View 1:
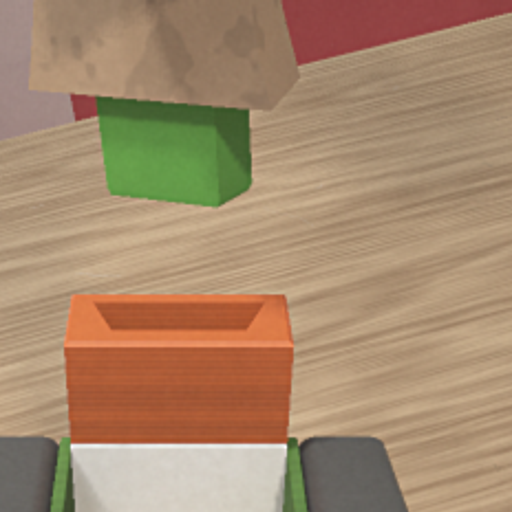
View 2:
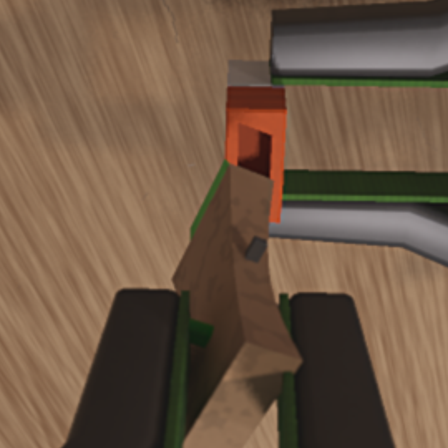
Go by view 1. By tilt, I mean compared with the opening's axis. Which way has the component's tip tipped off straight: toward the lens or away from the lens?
Away from the lens, by 4°.

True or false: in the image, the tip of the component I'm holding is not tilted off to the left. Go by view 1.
True

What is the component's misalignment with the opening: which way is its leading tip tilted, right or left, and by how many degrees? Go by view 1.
Right, 5 degrees

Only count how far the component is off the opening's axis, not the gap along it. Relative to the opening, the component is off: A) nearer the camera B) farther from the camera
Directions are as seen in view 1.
B

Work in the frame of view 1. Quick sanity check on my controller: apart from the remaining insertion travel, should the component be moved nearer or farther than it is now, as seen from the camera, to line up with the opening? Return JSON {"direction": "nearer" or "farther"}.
{"direction": "nearer"}

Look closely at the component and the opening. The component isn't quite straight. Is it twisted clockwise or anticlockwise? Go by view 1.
clockwise

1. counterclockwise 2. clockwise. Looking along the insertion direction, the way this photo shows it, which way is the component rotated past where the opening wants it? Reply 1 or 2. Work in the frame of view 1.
2
